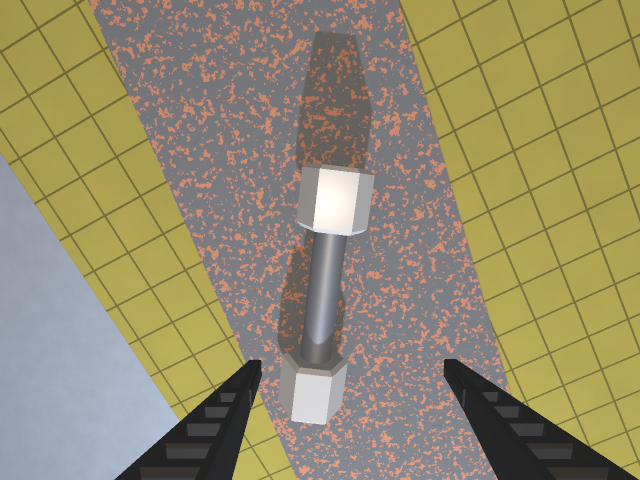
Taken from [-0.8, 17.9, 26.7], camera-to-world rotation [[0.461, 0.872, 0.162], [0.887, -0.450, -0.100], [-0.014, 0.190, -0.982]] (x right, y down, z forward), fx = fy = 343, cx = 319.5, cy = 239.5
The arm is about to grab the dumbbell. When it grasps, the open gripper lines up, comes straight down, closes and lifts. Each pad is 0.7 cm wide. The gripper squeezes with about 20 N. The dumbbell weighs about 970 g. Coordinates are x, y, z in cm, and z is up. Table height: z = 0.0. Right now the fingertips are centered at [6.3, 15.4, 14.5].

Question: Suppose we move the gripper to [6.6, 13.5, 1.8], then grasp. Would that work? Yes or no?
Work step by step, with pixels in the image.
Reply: Open fingertips: [272, 288] and [365, 288]
Their height above the table: 1.8 cm
Way in: clear.
The fingers overlap it by 1.7 cm from their tips.
Width at the pads: 2.4 cm
Once gripped, the pads press on it about 5° from head-on.
Weight: about 970 g
Center of mass: [323, 294], 0.3 cm horizontally from the middle of where it's gripped
The pads can hold that.
Answer: Yes

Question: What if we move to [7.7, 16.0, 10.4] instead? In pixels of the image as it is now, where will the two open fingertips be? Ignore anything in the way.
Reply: [299, 341] and [437, 340]

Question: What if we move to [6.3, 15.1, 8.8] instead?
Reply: [274, 313] and [402, 312]
